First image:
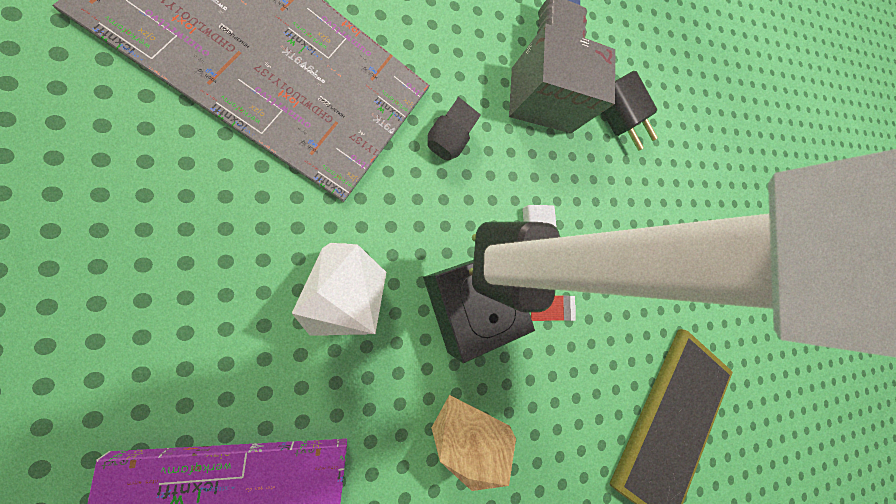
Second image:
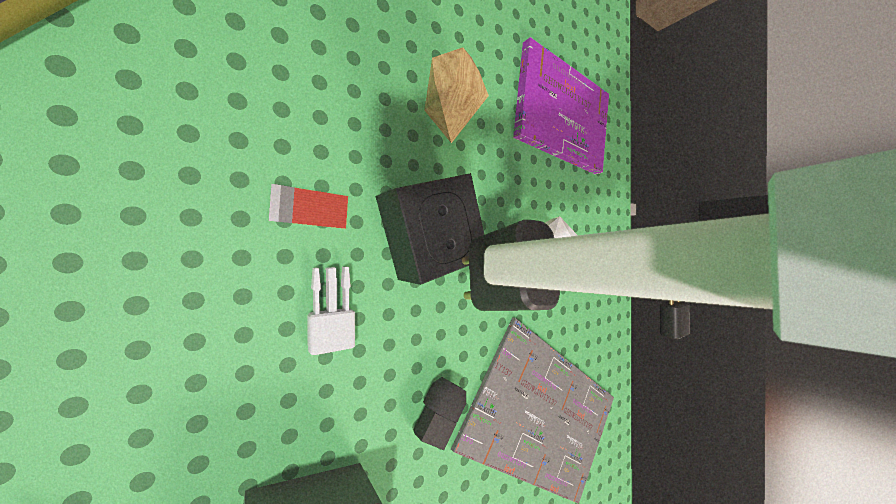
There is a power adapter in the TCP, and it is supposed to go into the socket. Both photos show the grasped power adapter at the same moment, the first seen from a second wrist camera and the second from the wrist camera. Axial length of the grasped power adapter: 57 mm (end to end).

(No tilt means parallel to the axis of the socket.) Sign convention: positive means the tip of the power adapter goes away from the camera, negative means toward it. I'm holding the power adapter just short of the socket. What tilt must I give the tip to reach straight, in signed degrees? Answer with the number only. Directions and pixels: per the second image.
-5
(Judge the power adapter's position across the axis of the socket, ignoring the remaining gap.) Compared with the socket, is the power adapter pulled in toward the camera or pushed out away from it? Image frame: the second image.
Pushed out
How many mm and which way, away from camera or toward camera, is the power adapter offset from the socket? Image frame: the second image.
10.3 mm away from the camera.
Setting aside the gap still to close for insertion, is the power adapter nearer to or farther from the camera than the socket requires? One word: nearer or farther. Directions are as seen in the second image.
farther
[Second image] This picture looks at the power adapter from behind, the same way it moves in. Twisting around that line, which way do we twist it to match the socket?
Counterclockwise.
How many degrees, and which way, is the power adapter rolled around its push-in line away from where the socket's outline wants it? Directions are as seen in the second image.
20° clockwise.
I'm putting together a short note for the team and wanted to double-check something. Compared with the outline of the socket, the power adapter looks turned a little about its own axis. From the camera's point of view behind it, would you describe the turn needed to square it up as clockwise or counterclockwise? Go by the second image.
Counterclockwise
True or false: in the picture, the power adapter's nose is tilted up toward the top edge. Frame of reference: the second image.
False
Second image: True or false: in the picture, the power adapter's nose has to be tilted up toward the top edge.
True
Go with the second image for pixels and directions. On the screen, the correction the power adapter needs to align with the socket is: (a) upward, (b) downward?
(a) upward
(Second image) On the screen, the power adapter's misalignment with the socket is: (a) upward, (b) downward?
(b) downward
